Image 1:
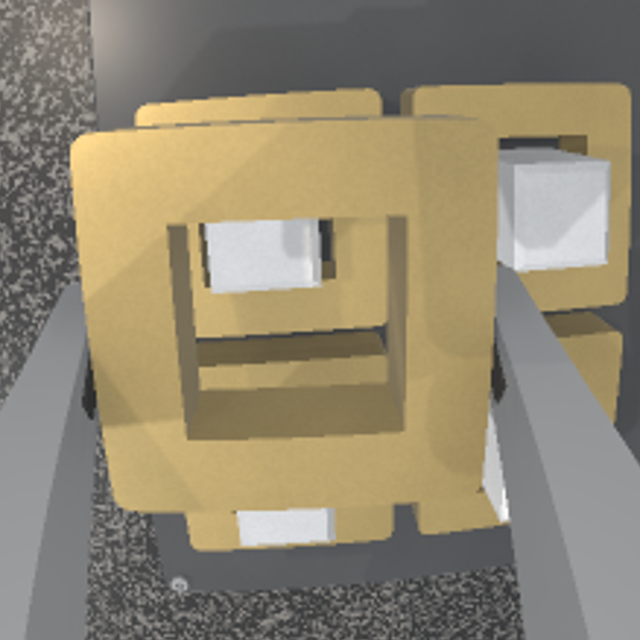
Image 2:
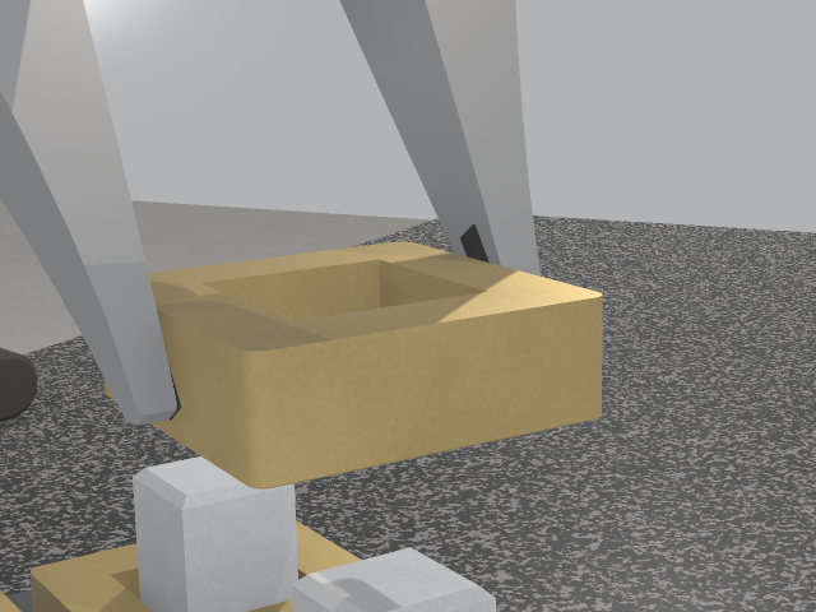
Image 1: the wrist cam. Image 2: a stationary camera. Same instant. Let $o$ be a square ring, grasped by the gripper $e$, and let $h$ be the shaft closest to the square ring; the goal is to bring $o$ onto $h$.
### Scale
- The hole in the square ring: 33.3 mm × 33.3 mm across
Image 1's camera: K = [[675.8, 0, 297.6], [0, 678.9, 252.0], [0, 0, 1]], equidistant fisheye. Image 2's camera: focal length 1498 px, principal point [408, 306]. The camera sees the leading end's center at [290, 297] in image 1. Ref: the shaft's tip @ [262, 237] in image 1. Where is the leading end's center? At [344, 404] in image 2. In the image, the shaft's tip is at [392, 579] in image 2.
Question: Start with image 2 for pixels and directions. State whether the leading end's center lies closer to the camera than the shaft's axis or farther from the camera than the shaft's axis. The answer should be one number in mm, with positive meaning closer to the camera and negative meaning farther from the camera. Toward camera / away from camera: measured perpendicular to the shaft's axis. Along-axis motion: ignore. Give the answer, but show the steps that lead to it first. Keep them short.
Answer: Leading end at [344, 404], shaft at [392, 579]
Gap along the axis ≈ 29.6 mm
Pushed straight on, it lands at [349, 577]
Its miss has a component of 3.3 px farther from the camera
Scale that way ≈ 2.4 px/mm
Offset = 3.3 / 2.4 = 1.4 mm
Answer: -1.4

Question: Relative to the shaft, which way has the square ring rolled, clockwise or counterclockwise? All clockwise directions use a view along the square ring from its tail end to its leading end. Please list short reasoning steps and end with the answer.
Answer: Across its leading end, its midline runs from [169, 437] to [498, 375]
Matched to the shaft, that would run from [171, 438] to [495, 374]
So it's rolled about 2° clockwise
Answer: Clockwise
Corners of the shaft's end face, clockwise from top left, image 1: [210, 193], [307, 186], [313, 280], [219, 286]
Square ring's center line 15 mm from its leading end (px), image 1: [291, 325]
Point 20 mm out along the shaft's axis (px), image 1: [259, 259]
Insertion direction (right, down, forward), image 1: [-0.02, -0.22, 0.98]
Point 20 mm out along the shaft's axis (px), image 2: [389, 463]
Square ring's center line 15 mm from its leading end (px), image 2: [341, 313]
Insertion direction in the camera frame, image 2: [0.02, 0.98, 0.22]
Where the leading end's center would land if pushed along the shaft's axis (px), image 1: [288, 257]
